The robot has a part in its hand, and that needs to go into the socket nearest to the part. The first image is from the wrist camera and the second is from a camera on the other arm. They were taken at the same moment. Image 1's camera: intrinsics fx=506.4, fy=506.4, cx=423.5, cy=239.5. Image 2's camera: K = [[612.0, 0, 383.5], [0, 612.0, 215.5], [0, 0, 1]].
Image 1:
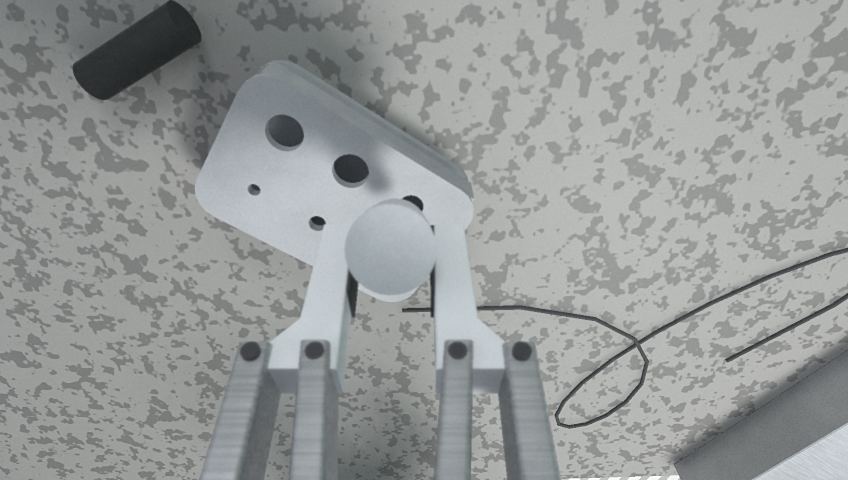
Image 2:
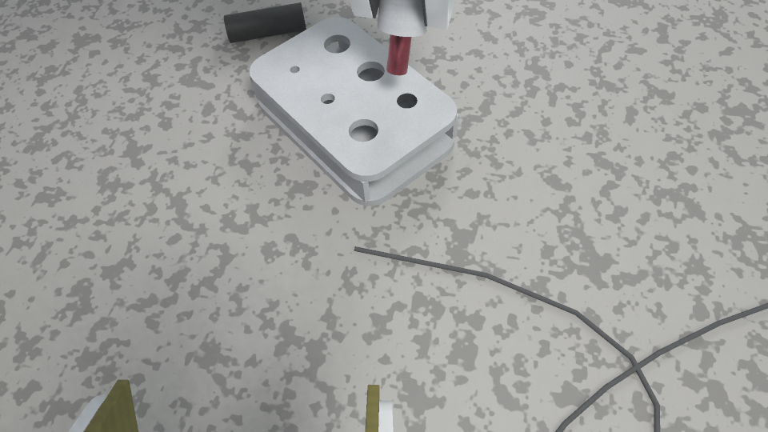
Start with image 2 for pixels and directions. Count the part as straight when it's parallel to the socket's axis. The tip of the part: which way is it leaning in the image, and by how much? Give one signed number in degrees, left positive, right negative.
8°

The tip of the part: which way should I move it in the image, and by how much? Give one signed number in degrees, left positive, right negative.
-8°

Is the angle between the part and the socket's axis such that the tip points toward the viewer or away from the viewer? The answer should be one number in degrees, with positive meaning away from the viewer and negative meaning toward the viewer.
-23

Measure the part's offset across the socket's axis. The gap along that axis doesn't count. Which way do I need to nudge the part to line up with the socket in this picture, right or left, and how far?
Right, 4 mm

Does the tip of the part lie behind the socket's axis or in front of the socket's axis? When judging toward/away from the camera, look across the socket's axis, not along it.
Behind

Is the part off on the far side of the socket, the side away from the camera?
Yes
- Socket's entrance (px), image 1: (411,206)
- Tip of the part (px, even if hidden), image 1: (396,225)
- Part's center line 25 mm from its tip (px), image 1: (394,234)
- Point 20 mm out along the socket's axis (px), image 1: (410,233)
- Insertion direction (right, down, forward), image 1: [-0.01, -0.53, 0.85]
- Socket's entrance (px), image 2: (407,100)
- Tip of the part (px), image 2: (396,71)
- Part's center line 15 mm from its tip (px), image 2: (400,38)
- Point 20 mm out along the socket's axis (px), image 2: (406,69)
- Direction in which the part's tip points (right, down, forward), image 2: [-0.10, 0.82, 0.56]
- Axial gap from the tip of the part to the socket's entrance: 1.7 cm
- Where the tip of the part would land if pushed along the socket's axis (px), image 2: (397,97)
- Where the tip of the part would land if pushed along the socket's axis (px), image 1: (398,204)
